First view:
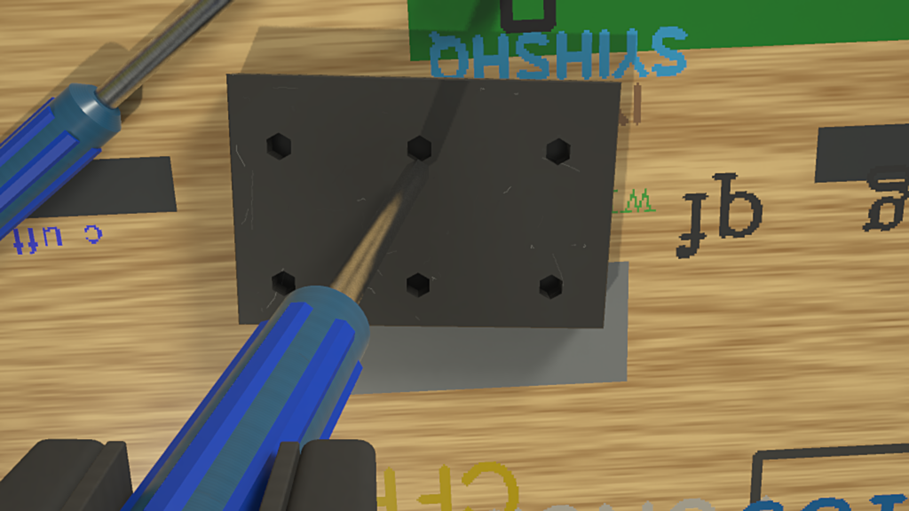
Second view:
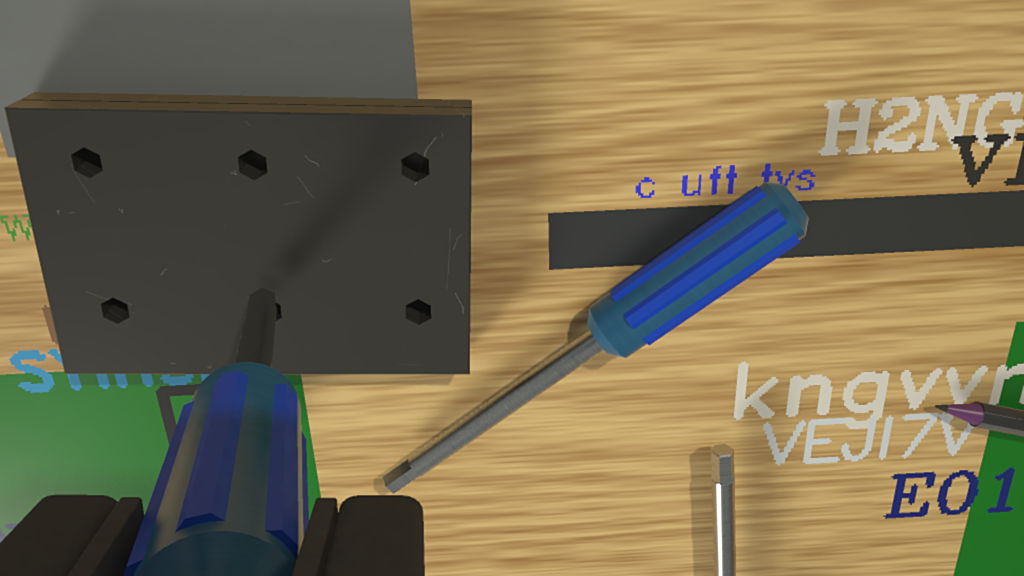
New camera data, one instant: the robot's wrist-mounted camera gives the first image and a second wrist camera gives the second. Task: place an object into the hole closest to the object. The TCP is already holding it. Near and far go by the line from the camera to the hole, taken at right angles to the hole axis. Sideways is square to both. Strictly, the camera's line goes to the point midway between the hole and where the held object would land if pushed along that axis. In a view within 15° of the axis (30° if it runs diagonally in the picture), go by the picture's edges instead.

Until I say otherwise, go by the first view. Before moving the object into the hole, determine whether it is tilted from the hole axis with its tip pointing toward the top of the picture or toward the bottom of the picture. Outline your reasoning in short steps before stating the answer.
Tip at (418, 170)
50 mm back along its center line: (365, 258)
If it were straight, that would be at (412, 206)
The difference has a component of 54.0 px toward the bottom of the picture
At about 4.92 px/mm, that's 54.0 / 4.92 = 11.0 mm
Its tail end leans asin(11.0 / 50) = 13° that way, so its tip points toward the top of the picture
So: Up
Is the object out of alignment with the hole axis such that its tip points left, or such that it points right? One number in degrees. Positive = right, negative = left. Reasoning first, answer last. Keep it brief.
Tip at (418, 170)
50 mm back along its center line: (365, 258)
If it were straight, that would be at (412, 206)
The difference has a component of 49.0 px left
At about 5.04 px/mm, that's 49.0 / 5.04 = 9.7 mm
Its tail end leans asin(9.7 / 50) = 11° that way, so its tip points right
So: +11
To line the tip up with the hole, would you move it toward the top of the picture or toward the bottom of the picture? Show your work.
Tip at (418, 170), hole at (419, 149)
Gap along the axis ≈ 4.1 mm
Pushed straight in, it lands at (418, 168)
Its miss has a component of 19.3 px toward the bottom of the picture
Scale that way ≈ 3.8 px/mm
Offset = 19.3 / 3.8 = 5.1 mm
So: Up
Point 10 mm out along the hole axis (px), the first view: (418, 153)
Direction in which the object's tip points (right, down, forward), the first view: [0.17, -0.45, 0.88]
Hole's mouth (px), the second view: (268, 311)
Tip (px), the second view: (263, 300)
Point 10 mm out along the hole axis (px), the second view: (259, 330)
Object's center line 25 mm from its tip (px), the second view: (259, 327)
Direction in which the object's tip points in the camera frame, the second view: [-0.24, -0.21, 0.95]
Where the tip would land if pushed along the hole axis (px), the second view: (266, 292)
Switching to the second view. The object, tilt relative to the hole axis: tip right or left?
Left
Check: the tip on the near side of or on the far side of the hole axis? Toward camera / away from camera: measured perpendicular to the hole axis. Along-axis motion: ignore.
Near side
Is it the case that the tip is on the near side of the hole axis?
Yes
